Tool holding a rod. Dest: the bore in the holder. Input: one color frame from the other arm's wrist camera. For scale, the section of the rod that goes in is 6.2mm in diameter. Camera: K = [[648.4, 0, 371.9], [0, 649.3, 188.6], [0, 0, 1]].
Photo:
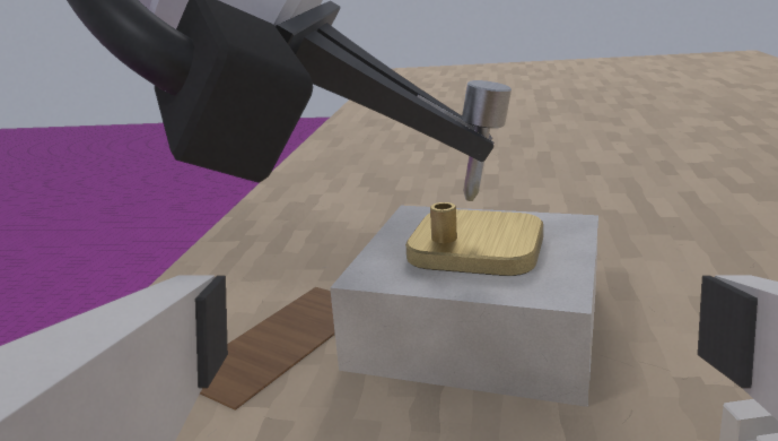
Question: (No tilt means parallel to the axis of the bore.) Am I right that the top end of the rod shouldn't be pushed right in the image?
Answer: Yes
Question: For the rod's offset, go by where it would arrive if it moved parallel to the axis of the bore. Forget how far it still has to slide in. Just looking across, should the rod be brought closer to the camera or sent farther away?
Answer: closer
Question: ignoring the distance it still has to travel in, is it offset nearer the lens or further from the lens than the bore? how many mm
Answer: further from the lens, 5.0 mm
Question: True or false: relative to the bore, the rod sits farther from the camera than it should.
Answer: True
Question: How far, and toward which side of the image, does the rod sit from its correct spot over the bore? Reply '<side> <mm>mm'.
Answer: right 10.3mm
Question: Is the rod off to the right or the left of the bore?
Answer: It's off to the right.
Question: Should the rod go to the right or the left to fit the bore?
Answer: It should go to the left.
